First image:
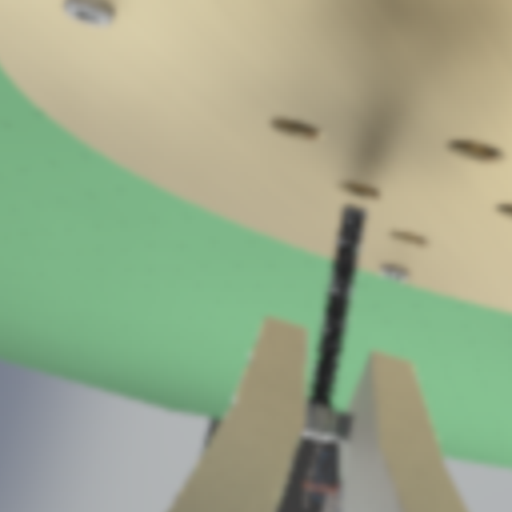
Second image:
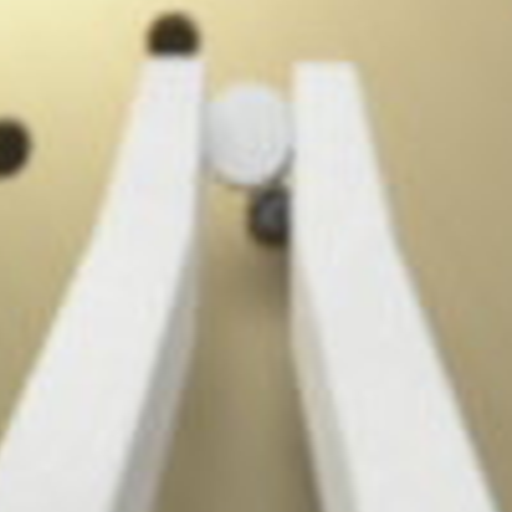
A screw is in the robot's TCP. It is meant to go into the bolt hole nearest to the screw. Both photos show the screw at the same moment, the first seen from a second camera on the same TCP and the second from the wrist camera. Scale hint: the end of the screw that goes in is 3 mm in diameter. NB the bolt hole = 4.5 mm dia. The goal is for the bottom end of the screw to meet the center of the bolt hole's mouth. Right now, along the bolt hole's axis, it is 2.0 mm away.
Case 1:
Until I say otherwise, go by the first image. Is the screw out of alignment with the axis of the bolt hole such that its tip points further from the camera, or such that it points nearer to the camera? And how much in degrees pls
nearer, 0.9°
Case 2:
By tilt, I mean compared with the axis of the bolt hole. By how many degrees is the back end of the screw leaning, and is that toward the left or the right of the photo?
4.0°, toward the right.
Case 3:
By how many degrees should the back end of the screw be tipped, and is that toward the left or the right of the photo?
4.0°, toward the left.
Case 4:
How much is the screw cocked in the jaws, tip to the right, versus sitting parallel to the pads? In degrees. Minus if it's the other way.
-5.9
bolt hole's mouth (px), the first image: (359, 190)
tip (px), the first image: (355, 207)
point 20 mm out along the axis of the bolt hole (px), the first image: (312, 376)
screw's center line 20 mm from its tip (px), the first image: (321, 398)
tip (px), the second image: (273, 211)
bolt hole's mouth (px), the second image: (273, 216)
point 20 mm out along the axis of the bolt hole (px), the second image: (270, 154)
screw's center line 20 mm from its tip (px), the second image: (251, 146)
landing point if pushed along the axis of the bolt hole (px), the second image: (273, 216)
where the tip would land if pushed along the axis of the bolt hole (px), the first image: (360, 190)
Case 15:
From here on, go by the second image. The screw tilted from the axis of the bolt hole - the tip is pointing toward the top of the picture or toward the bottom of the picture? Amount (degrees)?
down, 0.4°
